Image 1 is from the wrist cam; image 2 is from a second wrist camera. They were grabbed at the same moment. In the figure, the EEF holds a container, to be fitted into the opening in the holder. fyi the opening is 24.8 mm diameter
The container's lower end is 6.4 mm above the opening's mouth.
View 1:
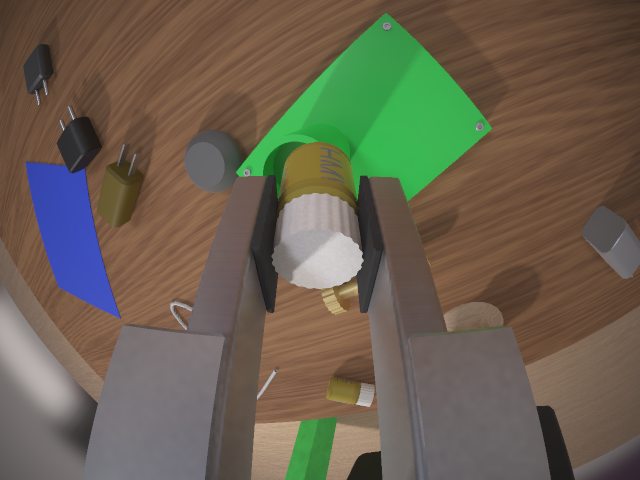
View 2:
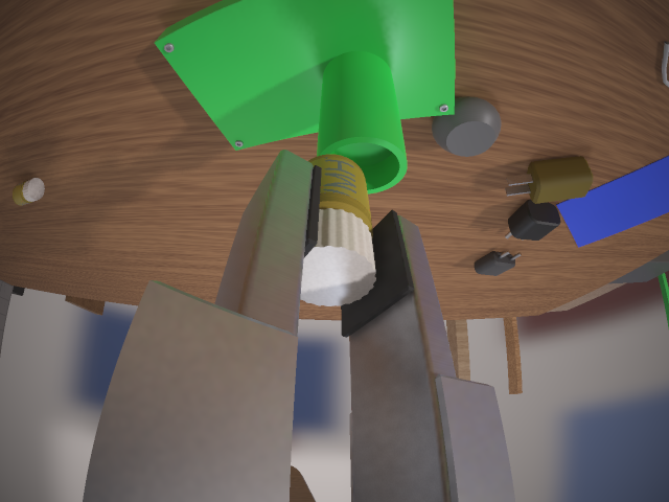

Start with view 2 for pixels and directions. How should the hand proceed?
Tilt the container's rear end 21.0° further from the camera, pivoting on its leading end. Shift the container 9.9 mm to the right and 1.4 mm further from the camera. Then push it straight in.

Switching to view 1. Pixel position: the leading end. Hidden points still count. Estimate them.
(317, 169)

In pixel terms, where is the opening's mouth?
(296, 176)

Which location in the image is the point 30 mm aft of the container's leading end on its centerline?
(317, 233)

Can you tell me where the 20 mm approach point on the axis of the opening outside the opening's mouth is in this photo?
(278, 193)

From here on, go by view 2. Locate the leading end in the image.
(330, 181)

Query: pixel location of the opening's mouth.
(361, 168)

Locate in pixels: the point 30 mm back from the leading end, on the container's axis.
(329, 250)

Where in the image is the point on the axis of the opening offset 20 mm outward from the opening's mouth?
(363, 222)

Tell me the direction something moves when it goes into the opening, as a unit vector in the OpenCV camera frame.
[0.02, -0.91, 0.40]

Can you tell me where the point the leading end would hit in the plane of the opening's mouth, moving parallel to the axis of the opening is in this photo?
(331, 166)

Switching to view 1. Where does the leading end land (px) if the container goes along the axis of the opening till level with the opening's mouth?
(321, 165)

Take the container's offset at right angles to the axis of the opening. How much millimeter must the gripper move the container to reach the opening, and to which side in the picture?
9.0 mm to the left

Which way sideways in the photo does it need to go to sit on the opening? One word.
left

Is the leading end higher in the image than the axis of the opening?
Yes

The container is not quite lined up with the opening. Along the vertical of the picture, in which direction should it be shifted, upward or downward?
Downward
